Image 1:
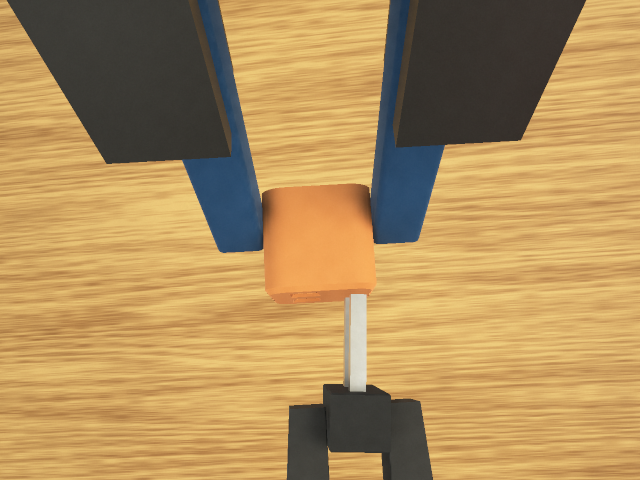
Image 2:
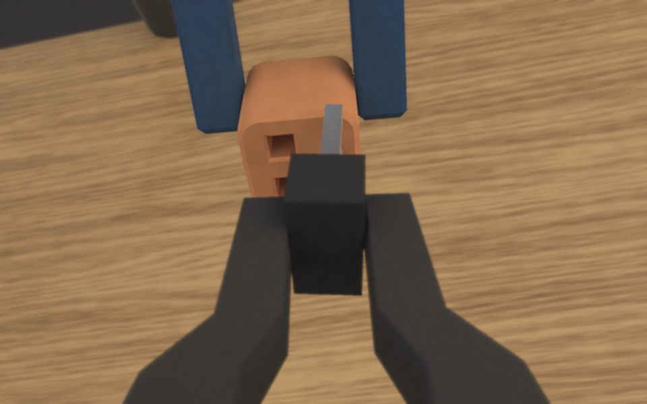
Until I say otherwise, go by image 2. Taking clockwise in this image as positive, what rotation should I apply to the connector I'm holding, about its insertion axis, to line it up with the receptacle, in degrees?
-3.8°
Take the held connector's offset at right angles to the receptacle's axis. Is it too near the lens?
Yes
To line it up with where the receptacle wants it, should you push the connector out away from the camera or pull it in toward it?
Push out
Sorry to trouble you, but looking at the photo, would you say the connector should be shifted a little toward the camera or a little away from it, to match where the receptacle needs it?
away
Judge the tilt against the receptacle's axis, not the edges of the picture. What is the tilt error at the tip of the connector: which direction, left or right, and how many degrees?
Right, 4.0°
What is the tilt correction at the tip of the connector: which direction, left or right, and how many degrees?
Left, 4.0°
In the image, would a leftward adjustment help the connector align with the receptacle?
Yes
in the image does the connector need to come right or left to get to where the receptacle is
left
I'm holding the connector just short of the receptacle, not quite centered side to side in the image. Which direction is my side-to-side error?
Rightward.
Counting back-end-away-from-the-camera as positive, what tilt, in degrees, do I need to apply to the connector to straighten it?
-2.9 degrees
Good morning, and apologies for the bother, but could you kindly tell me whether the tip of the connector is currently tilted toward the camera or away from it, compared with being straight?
Toward
